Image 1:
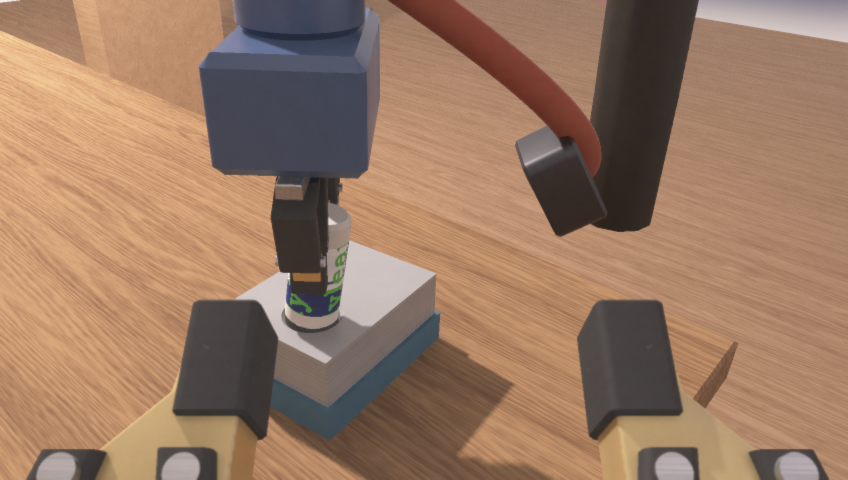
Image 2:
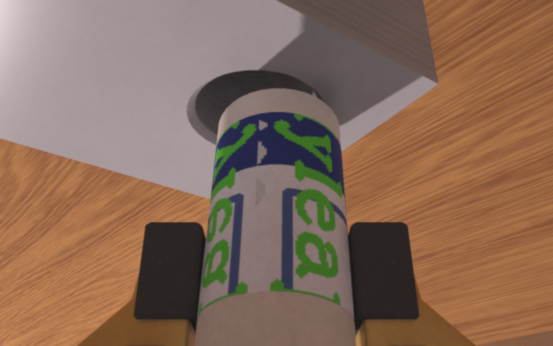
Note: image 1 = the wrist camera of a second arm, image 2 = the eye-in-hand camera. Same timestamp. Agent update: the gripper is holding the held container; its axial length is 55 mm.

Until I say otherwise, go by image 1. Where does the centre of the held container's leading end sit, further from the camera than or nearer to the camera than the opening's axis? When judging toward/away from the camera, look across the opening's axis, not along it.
nearer
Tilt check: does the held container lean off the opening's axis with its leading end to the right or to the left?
left
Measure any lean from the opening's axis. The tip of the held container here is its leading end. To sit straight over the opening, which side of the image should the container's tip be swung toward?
Right
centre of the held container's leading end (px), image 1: [311, 315]
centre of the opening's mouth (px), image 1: [312, 314]
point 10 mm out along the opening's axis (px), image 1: [311, 296]
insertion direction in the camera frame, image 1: [-0.04, 0.87, 0.50]
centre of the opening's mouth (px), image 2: [257, 116]
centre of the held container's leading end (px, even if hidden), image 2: [279, 126]
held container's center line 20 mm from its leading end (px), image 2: [277, 204]
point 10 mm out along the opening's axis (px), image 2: [256, 156]
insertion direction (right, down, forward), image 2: [0.00, -0.86, 0.50]
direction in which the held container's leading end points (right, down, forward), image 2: [0.02, -0.78, 0.62]
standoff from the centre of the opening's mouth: 2.7 mm
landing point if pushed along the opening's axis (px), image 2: [279, 115]
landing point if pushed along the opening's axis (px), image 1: [311, 319]
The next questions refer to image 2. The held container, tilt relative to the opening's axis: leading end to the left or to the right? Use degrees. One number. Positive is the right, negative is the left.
1
